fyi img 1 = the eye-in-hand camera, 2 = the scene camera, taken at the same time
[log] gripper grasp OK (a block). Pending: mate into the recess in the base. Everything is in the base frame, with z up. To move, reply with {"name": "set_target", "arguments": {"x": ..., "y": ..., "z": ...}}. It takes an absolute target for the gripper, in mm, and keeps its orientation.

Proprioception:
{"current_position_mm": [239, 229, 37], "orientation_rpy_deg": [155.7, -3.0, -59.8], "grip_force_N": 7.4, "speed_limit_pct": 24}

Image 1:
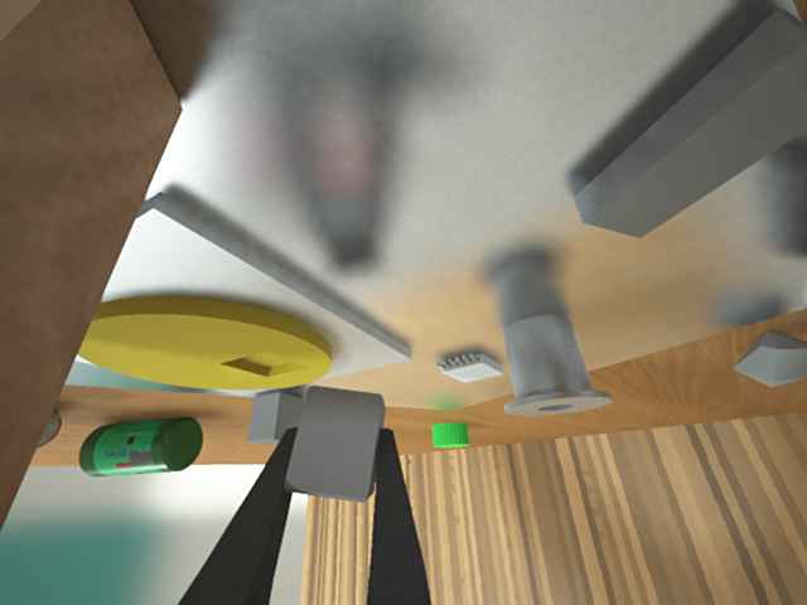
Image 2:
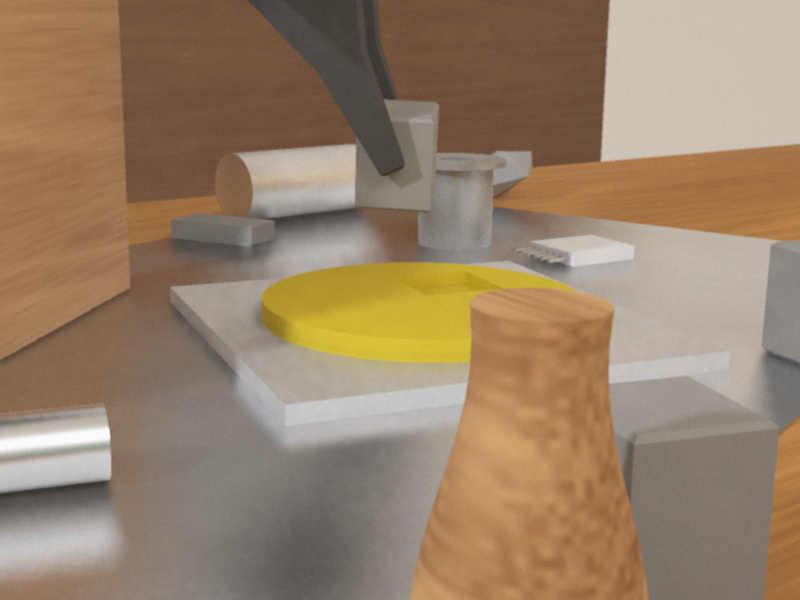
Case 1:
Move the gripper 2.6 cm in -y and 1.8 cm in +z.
{"name": "set_target", "arguments": {"x": 239, "y": 203, "z": 55}}
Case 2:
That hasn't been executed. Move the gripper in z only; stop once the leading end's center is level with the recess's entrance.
{"name": "set_target", "arguments": {"x": 239, "y": 229, "z": 21}}
